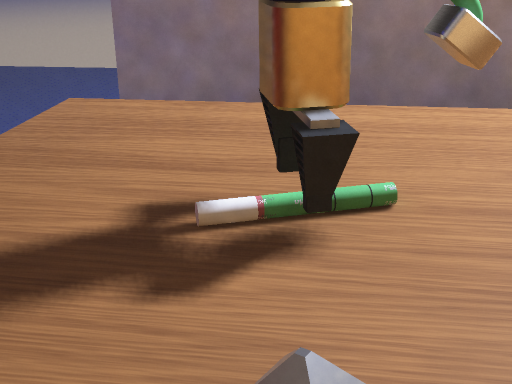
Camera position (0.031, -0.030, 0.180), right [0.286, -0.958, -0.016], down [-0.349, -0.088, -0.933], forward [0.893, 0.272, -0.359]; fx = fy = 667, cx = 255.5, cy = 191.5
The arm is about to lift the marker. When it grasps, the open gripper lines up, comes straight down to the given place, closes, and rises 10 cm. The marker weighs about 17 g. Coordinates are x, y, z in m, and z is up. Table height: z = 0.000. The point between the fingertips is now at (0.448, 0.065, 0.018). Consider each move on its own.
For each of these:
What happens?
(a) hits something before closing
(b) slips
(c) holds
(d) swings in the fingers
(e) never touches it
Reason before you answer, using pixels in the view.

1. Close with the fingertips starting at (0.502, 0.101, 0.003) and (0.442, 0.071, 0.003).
Open fingertips: (271, 178) and (291, 211)
Their height above the table: 0.003 m
Way in: a finger hits the marker at (281, 195).
Answer: a

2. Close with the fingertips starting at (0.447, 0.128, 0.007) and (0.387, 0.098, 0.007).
Open fingertips: (214, 195) and (227, 233)
Their height above the table: 0.007 m
Way in: clear.
The fingers overlap it by 0.009 m from their tips.
Width at the pads: 0.016 m
Once gripped, the pads press on it head-on.
Weight: about 17 g
Center of mass: (297, 203), 0.054 m horizontally from the middle of where it's gripped
The pads can hold that.
Answer: c
